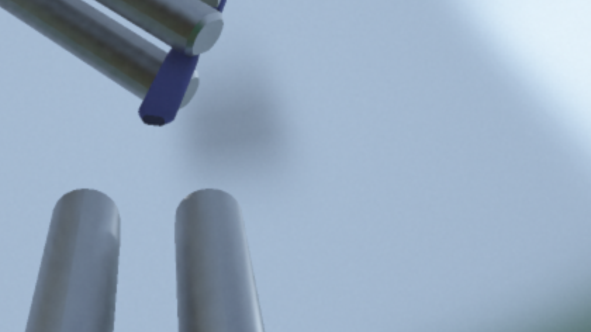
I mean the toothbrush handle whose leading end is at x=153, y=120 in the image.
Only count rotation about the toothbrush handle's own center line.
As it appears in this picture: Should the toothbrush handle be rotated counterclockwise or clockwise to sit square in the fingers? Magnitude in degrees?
Clockwise, 17°

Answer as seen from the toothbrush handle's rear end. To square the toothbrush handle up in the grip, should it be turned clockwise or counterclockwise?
Counterclockwise

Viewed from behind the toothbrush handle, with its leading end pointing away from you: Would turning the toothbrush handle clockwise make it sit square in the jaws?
No
